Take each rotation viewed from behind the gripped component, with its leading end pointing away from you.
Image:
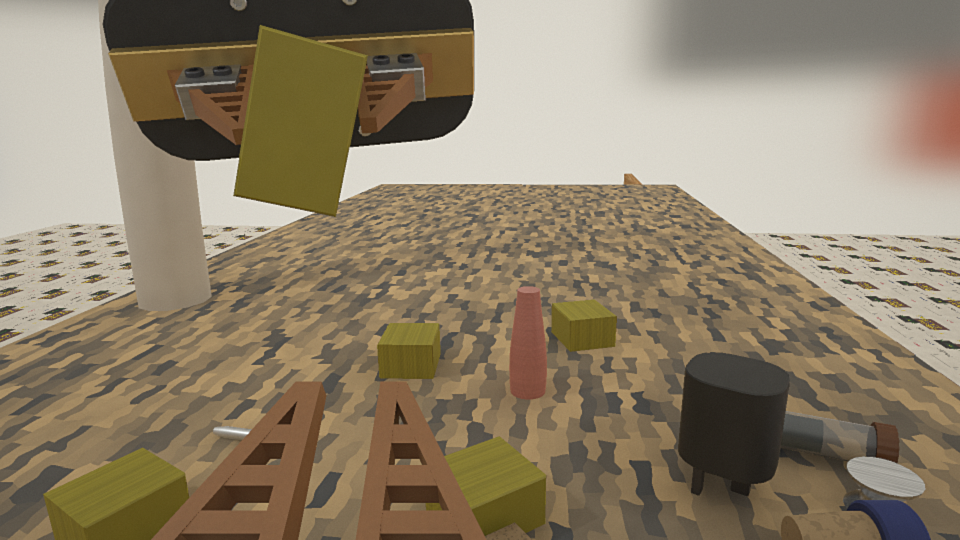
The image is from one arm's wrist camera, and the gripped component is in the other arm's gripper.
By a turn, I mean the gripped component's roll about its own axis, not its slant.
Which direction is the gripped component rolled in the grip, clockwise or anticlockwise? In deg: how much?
Anticlockwise, 19.0°

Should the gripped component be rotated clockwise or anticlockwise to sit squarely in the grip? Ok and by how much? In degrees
Clockwise, 19.0°
